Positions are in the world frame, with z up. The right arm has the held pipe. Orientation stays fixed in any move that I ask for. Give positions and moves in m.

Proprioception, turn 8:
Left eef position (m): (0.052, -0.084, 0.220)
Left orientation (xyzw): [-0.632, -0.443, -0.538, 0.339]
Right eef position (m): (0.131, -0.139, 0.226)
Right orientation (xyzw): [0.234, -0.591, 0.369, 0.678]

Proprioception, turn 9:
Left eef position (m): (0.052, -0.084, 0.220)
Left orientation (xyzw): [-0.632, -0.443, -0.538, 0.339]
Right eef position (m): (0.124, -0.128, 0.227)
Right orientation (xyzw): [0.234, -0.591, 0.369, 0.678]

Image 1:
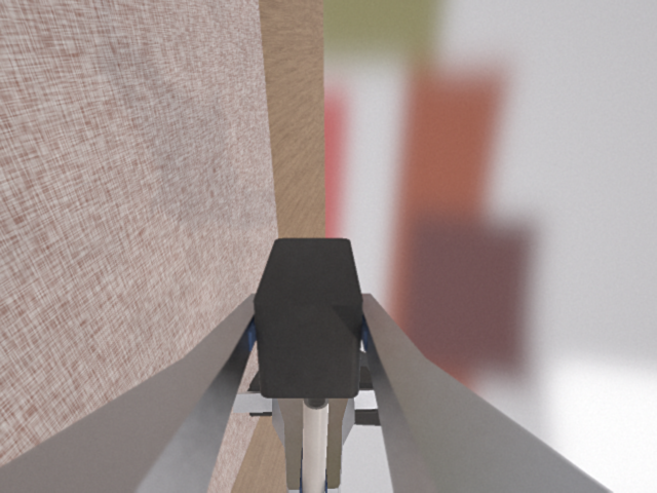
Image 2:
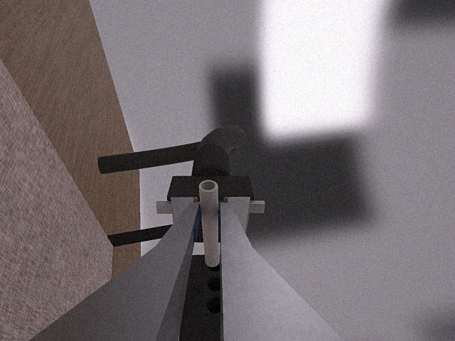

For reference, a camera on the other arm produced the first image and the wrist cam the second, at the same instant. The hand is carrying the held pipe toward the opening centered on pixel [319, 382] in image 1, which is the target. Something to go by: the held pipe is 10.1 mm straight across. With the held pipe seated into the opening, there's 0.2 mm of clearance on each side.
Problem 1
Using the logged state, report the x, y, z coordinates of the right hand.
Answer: (0.124, -0.128, 0.227)
